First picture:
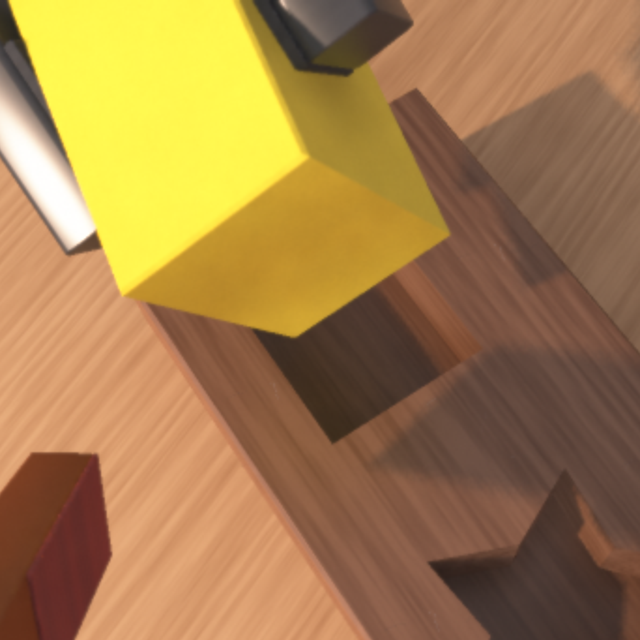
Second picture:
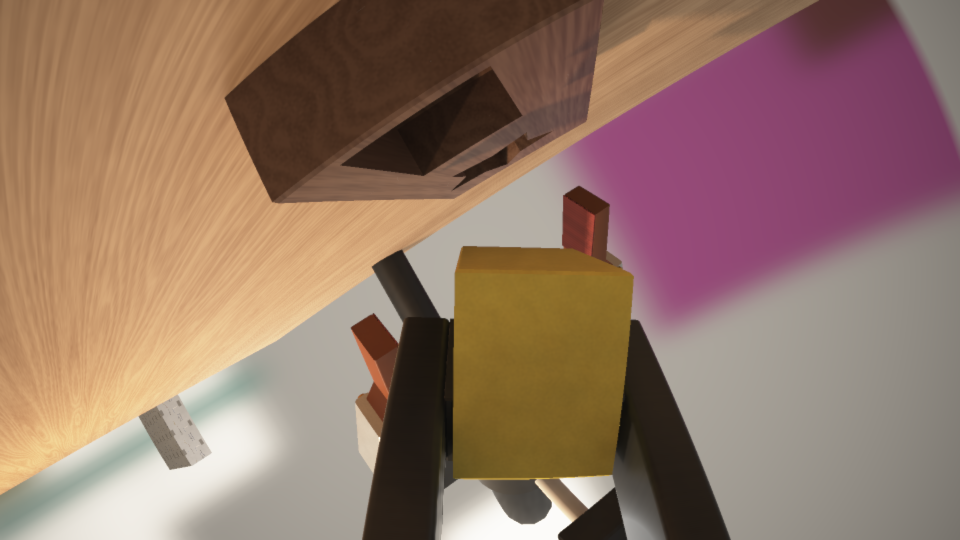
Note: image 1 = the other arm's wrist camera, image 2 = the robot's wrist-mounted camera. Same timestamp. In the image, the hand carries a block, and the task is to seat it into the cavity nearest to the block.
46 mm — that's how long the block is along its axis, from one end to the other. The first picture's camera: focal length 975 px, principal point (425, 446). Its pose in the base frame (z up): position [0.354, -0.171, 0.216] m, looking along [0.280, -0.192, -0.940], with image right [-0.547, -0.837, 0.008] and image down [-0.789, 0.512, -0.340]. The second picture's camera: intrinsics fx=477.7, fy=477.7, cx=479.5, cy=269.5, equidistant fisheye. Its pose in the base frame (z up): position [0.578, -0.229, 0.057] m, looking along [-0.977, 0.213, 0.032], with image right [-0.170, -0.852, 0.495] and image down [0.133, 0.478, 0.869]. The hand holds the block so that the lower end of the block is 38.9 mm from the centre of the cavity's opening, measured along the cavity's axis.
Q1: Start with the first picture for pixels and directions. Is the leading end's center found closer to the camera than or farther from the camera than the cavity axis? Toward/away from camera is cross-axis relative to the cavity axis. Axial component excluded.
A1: Farther
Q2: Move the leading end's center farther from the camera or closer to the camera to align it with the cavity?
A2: Closer
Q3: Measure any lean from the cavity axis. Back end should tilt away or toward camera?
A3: away
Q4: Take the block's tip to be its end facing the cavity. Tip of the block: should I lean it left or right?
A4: Left.
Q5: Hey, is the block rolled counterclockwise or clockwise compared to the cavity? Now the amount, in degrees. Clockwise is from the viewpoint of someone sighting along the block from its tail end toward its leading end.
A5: Clockwise, 12.5 deg
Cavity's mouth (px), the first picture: (331, 291)
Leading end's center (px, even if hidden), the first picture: (312, 157)
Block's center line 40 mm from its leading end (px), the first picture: (167, 77)
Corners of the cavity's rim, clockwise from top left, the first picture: (186, 236), (330, 154), (483, 348), (332, 444)
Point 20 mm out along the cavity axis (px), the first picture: (323, 242)
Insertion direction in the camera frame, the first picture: [-0.01, 0.34, 0.94]
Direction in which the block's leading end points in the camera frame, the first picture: [0.43, 0.03, 0.90]
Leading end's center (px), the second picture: (529, 256)
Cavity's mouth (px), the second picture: (448, 134)
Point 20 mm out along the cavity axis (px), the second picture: (485, 197)
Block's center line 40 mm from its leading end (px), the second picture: (522, 404)
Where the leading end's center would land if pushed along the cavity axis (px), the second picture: (453, 124)
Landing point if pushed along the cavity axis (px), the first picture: (329, 264)
